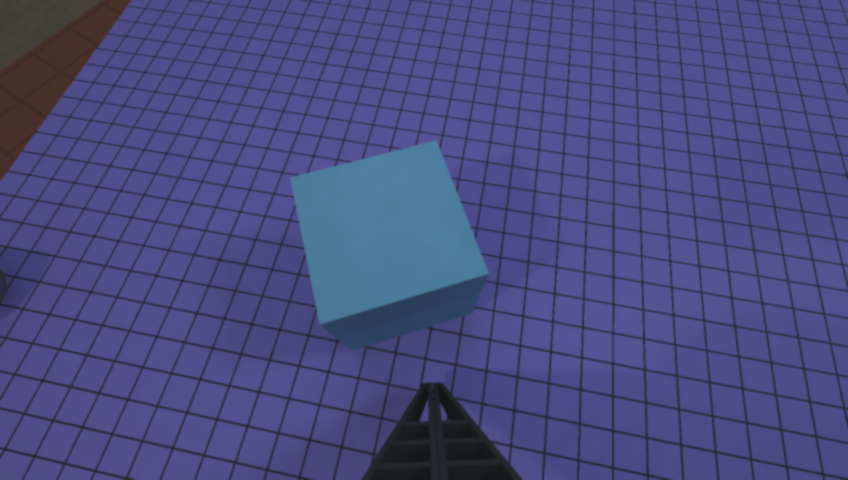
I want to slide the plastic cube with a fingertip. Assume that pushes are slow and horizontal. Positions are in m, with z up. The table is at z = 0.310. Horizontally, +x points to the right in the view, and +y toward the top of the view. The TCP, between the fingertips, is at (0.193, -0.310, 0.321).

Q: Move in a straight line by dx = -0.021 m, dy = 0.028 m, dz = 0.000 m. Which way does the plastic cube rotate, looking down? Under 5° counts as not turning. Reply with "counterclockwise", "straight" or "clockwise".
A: clockwise

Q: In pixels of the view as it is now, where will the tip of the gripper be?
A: (375, 311)

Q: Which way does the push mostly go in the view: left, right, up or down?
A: up

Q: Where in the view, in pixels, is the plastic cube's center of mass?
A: (390, 253)

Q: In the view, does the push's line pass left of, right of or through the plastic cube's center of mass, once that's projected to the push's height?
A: Left of it

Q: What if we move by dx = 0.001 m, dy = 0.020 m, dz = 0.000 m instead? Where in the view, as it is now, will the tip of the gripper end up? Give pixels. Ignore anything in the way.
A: (435, 333)

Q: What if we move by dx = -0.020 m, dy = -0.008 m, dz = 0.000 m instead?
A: (375, 414)
